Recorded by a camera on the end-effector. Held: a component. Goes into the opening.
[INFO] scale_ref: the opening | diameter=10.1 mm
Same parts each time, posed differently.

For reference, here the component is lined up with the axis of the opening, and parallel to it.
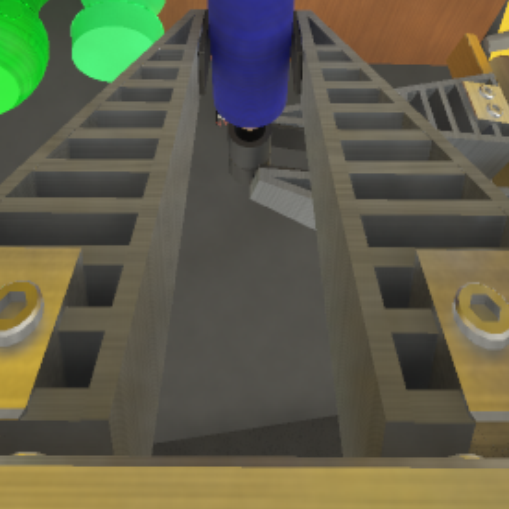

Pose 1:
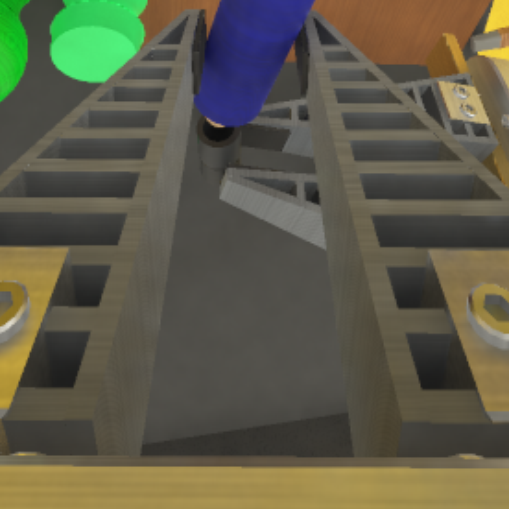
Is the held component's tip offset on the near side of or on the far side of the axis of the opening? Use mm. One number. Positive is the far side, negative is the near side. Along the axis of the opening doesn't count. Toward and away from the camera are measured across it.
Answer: 0.0
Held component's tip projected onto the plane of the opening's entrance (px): [218, 127]

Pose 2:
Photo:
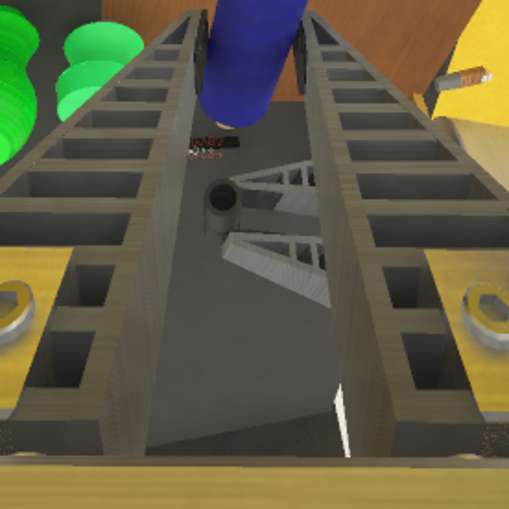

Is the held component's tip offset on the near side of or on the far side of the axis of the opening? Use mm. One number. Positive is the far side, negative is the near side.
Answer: 0.0
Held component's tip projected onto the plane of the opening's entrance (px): [223, 197]

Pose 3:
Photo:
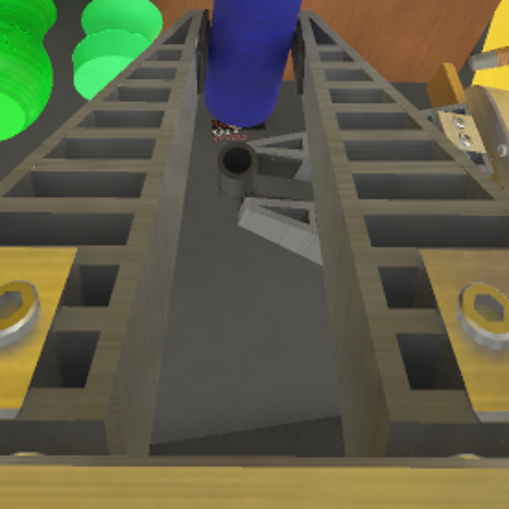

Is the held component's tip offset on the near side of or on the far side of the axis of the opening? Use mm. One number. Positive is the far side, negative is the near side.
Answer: -1.9
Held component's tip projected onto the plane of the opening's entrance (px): [237, 165]

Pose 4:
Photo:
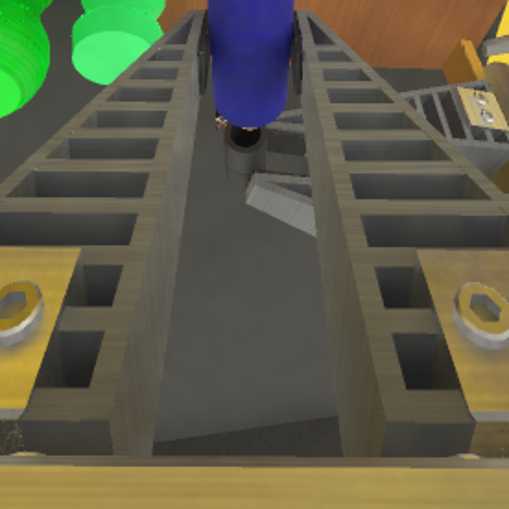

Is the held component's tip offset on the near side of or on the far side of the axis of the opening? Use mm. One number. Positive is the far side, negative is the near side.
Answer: -0.8
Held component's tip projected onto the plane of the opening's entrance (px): [249, 135]

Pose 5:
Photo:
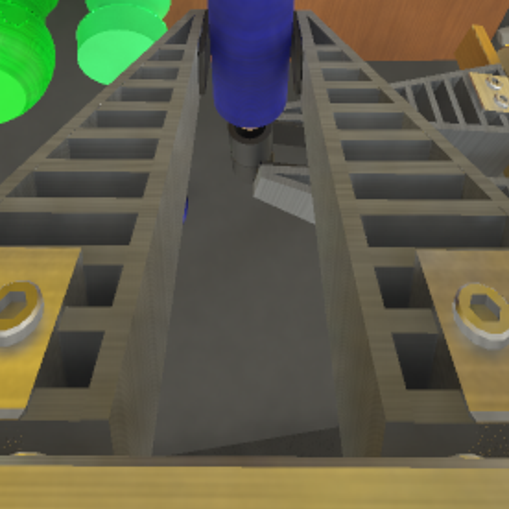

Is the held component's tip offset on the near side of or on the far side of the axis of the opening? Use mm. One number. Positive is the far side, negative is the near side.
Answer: 0.0
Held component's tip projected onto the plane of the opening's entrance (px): [250, 124]

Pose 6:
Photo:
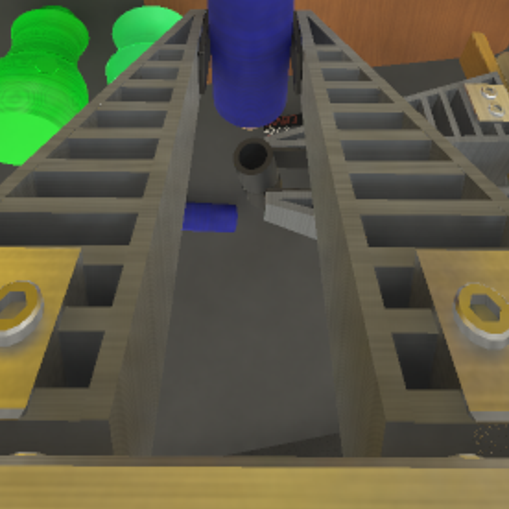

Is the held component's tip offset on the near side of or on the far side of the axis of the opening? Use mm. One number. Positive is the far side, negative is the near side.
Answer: -4.1
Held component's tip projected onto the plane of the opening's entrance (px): [263, 163]

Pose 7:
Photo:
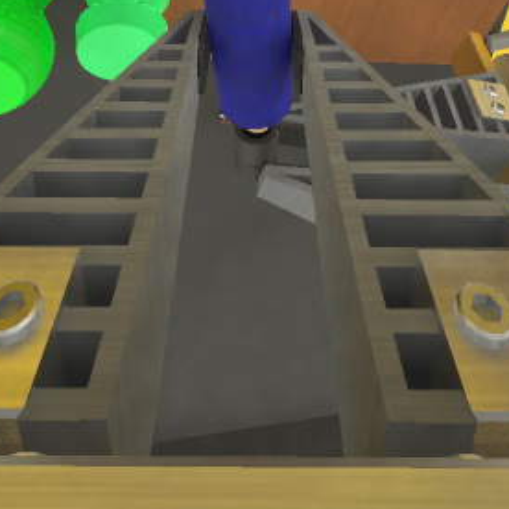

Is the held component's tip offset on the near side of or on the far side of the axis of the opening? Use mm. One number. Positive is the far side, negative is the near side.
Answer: -2.4
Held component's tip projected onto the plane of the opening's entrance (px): [257, 131]
